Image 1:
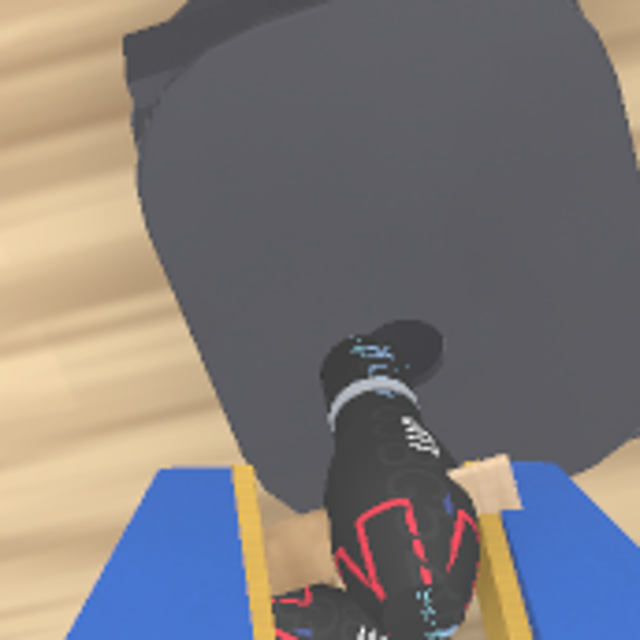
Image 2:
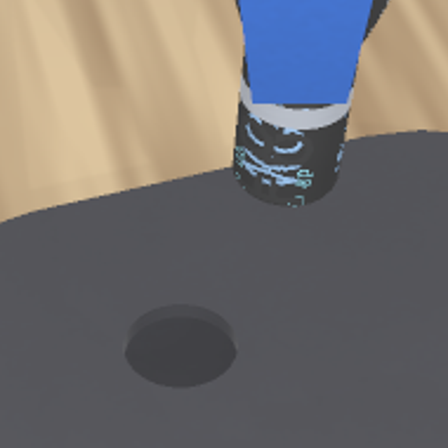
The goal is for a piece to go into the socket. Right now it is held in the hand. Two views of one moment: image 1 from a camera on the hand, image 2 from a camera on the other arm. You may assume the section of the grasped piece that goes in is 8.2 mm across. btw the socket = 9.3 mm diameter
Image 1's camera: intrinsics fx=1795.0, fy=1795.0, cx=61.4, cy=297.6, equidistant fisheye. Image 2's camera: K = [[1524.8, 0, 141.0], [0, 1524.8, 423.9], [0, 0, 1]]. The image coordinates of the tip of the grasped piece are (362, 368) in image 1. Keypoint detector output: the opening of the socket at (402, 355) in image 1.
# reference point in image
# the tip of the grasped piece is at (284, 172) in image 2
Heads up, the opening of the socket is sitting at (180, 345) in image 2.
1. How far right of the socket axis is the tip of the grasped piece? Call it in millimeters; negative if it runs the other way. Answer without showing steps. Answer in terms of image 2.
+7.9
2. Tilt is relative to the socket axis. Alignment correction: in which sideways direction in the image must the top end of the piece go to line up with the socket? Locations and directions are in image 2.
Left
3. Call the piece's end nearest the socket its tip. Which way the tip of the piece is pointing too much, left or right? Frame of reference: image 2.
It points too much to the left.
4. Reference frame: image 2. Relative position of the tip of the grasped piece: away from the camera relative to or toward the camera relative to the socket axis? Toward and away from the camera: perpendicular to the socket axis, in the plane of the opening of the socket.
Away
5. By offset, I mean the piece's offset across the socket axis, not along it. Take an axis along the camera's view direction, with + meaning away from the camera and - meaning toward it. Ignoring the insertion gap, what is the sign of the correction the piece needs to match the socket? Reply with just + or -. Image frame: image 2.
-
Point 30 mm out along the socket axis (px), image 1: (452, 551)
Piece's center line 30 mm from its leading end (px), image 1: (412, 571)
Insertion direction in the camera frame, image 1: [0.00, -0.57, 0.82]
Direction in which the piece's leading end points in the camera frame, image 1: [0.00, -0.52, 0.85]
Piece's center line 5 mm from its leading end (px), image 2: (291, 121)
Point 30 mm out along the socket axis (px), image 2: (177, 35)
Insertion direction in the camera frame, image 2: [0.03, 0.64, 0.76]
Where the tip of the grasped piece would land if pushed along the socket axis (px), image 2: (278, 288)
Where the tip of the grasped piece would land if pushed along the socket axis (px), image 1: (345, 293)
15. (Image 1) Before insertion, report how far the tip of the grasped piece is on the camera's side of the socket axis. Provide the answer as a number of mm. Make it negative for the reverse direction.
+9.5
